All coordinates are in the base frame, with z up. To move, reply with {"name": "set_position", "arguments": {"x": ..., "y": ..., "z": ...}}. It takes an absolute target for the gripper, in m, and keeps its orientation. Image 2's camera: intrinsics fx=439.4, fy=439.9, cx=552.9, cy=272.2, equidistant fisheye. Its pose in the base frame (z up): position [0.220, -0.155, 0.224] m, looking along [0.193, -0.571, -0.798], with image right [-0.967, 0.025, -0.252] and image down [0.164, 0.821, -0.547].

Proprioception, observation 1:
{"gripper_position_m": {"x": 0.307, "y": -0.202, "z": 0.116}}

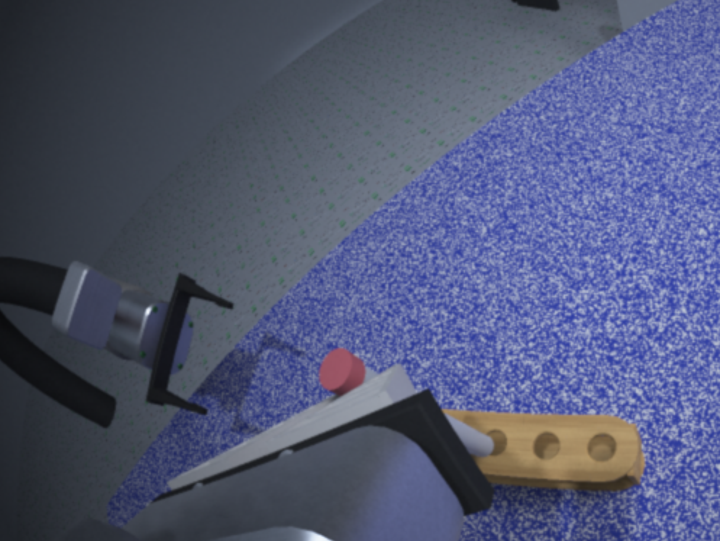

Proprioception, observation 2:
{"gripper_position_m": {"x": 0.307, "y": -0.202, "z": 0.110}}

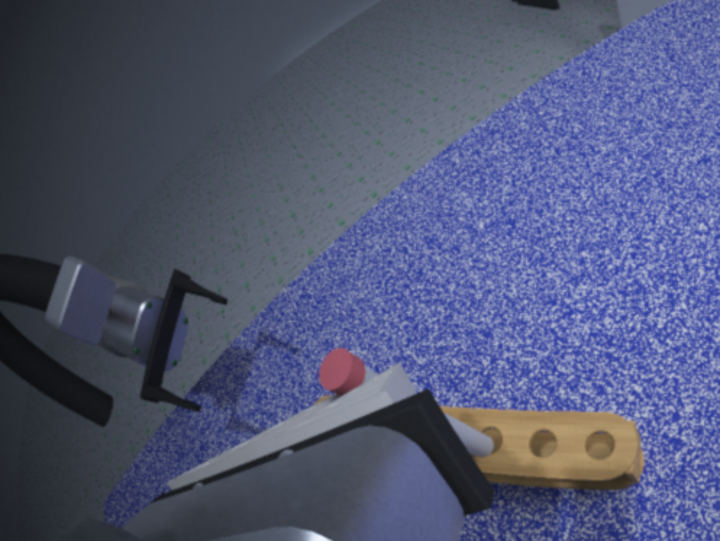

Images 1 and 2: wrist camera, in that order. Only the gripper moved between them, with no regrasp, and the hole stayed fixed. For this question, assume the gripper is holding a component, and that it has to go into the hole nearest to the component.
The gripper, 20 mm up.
{"name": "set_position", "arguments": {"x": 0.307, "y": -0.202, "z": 0.130}}
